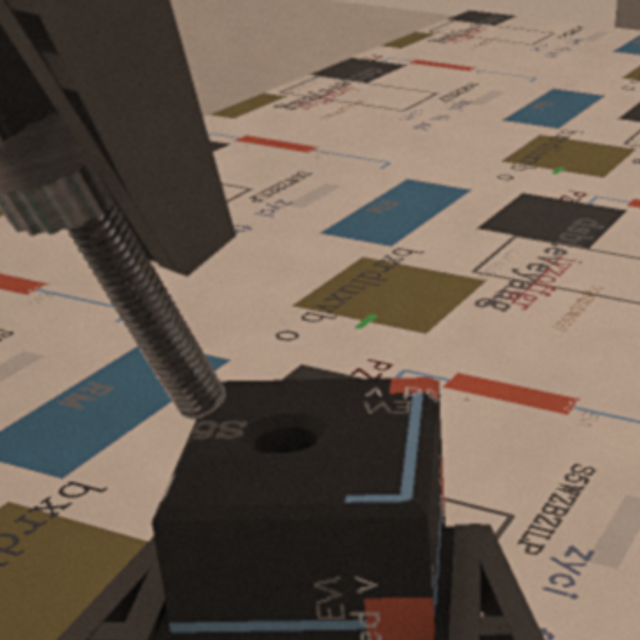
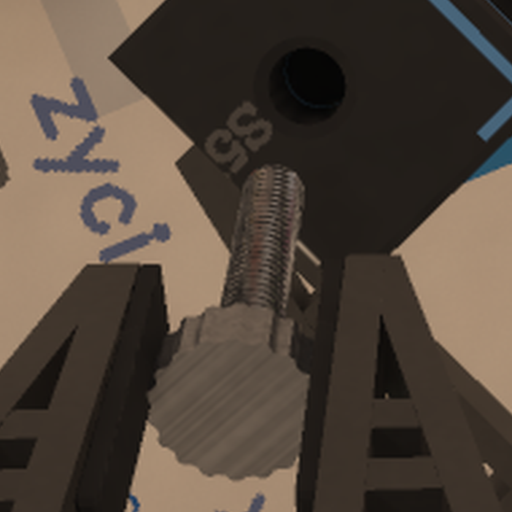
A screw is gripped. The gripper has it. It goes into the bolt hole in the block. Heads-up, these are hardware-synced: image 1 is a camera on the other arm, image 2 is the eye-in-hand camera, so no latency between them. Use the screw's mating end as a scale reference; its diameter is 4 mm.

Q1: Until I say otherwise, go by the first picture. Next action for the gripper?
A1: Swing the screw's rear end 17° to the right and 13° further from the camera, pivoting on its tip. Shift the screw 6.0 mm to the right and 1.9 mm further from the camera. Then push it straight in.
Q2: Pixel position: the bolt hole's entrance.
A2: [284, 432]
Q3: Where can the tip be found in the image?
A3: [203, 402]
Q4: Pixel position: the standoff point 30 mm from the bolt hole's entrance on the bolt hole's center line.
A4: [240, 51]
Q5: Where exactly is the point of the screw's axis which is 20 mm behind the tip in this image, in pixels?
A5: [75, 189]
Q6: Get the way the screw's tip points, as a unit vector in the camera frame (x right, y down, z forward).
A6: [0.26, 0.67, 0.70]
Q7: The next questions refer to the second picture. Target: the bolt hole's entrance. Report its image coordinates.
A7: [305, 87]
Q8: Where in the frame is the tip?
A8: [274, 189]
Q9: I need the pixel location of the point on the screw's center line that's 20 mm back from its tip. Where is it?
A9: [241, 375]
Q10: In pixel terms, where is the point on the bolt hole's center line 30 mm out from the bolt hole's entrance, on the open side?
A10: [240, 155]
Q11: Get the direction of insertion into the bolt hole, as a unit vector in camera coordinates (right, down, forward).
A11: [0.03, -0.11, 0.99]
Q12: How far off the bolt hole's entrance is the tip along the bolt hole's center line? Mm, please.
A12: 4.5 mm
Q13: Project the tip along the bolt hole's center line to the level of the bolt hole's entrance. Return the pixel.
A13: [283, 178]
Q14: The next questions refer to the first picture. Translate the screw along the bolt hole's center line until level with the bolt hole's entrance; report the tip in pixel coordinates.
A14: [210, 453]
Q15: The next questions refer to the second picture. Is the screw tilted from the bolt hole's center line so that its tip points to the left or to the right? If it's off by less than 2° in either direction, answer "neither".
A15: neither
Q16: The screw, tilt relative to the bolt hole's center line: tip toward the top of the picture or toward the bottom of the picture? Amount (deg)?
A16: Up, 21°
